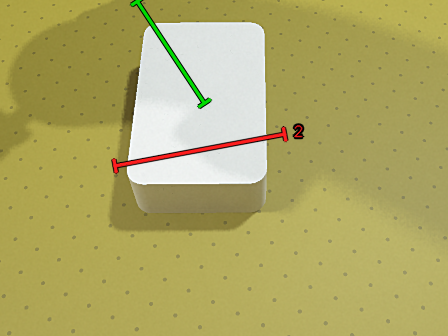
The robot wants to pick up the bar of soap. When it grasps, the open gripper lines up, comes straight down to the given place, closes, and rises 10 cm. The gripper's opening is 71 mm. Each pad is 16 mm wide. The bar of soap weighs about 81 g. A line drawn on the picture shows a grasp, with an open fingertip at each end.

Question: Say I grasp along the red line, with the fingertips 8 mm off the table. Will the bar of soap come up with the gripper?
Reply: Yes
